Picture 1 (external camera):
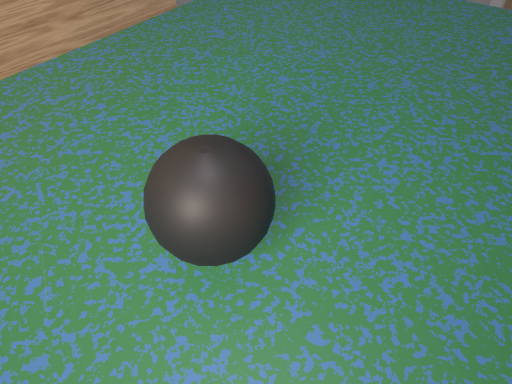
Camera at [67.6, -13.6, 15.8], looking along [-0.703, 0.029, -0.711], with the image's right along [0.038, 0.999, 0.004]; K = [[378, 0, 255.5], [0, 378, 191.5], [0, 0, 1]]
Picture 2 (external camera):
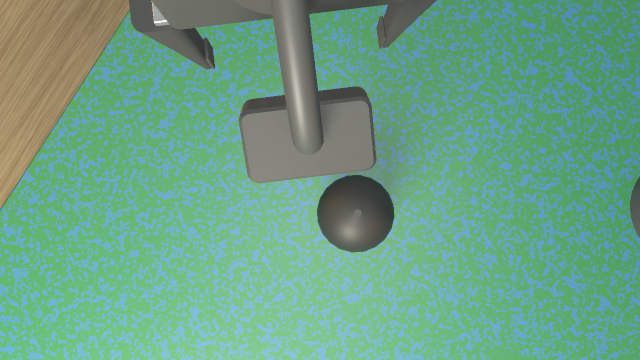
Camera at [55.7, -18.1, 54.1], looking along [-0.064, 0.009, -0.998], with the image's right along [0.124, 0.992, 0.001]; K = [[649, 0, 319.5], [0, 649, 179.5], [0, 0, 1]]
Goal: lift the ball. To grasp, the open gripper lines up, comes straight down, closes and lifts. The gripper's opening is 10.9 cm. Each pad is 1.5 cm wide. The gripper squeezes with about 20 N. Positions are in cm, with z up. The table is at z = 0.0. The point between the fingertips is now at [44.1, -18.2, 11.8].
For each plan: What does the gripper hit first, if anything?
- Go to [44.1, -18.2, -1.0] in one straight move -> The table
